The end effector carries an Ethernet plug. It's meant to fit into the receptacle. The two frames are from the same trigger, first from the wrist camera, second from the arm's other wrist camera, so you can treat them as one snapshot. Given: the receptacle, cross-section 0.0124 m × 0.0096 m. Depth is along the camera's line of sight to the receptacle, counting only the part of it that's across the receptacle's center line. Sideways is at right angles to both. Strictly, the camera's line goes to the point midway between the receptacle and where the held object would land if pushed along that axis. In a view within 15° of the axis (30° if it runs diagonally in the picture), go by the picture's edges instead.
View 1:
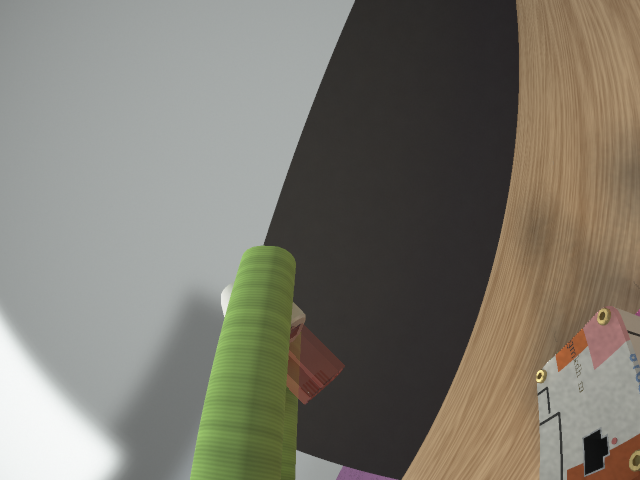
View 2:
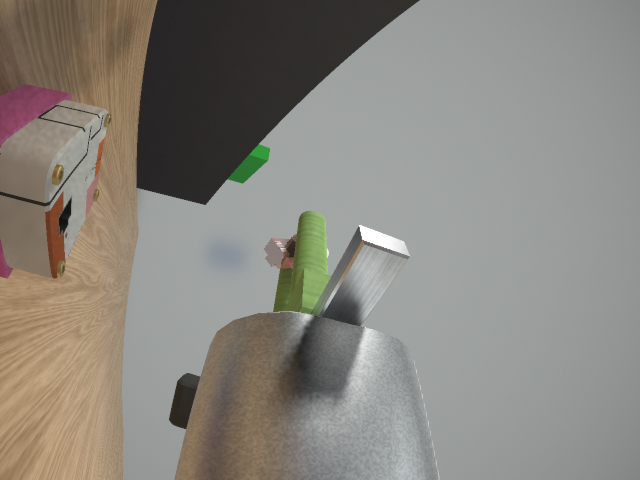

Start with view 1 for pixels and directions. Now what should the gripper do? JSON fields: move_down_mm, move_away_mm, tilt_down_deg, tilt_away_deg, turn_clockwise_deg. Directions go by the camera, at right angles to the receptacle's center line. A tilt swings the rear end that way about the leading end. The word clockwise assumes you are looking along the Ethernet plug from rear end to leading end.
{"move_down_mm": 4.6, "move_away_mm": -1.9, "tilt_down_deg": 26, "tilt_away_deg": -1, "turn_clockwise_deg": 0}
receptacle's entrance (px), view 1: (593, 452)
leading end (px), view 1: (325, 386)
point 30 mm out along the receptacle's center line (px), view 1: (522, 449)
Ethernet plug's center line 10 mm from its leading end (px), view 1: (295, 356)
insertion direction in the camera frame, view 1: [0.94, 0.29, -0.19]
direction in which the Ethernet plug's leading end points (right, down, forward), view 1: [0.69, 0.61, -0.39]
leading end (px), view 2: (274, 253)
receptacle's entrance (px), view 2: (65, 215)
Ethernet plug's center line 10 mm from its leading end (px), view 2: (289, 253)
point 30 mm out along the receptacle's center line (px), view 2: (141, 233)
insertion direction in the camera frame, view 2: [-0.83, -0.20, -0.52]
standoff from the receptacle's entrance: 84 mm
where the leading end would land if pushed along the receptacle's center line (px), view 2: (69, 207)
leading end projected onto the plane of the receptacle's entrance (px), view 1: (592, 437)
